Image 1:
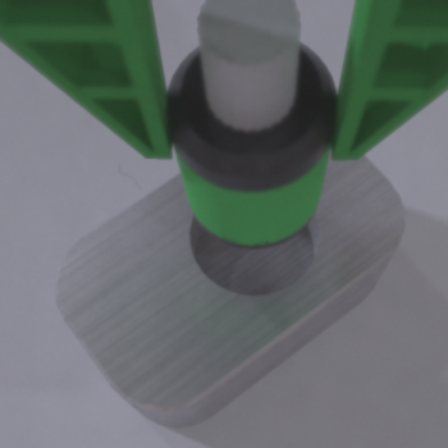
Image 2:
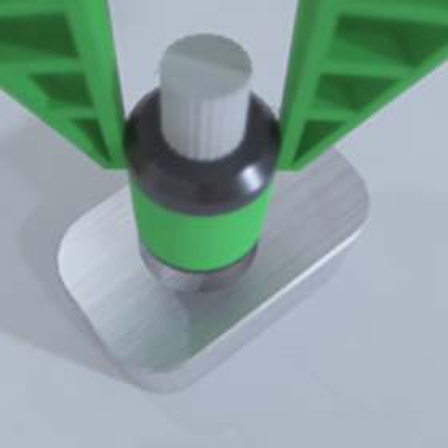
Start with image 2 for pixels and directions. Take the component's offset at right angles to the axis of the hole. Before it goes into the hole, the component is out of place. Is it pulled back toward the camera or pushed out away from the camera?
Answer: Pulled back

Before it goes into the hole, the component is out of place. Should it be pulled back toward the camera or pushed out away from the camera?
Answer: Pushed out

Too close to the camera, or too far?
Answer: Too close.

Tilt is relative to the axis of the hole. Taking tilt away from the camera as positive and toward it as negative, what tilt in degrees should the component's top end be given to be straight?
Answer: -2°

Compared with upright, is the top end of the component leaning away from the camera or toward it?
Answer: away
